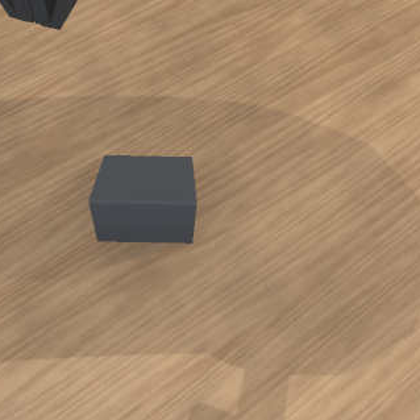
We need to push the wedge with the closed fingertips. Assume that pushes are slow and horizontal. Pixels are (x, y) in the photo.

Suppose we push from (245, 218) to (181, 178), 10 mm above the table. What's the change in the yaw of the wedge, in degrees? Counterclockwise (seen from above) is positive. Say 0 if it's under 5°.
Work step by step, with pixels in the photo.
In the photo, it goes mostly left.
The center of mass is at (145, 197). Projected to the push's height, it's at (145, 202).
The push's line passes above the center of mass.
Pushing left, above the center of mass, turns it counterclockwise.
Answer: 26
